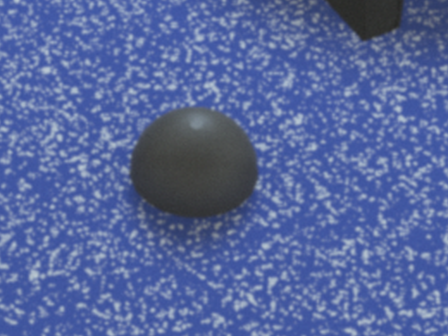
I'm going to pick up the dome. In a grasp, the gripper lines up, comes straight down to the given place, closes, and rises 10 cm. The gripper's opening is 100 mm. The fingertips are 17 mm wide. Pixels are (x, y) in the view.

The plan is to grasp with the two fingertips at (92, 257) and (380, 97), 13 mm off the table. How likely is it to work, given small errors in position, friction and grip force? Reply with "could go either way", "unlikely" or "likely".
unlikely
